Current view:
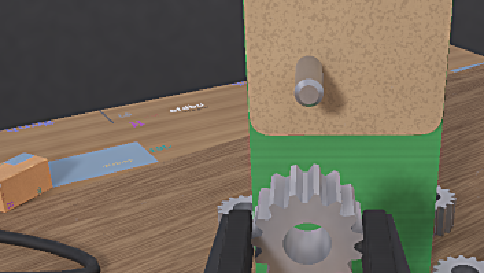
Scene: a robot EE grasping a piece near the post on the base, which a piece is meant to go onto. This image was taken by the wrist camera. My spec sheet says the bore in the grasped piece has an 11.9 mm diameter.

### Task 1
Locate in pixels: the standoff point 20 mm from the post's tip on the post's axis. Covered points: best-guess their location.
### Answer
(308, 115)
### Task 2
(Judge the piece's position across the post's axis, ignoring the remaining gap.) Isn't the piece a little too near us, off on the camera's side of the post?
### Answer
No
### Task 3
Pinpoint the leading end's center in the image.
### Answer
(307, 211)
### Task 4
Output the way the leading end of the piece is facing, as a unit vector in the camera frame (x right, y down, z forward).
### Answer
[0.00, -0.49, 0.87]
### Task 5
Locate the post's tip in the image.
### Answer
(308, 94)
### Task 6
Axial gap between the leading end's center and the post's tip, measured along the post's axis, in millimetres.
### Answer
85 mm
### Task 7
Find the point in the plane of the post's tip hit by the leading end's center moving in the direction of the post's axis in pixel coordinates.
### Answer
(308, 99)
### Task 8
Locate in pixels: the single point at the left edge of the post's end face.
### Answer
(299, 94)
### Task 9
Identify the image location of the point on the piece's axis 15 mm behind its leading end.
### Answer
(307, 240)
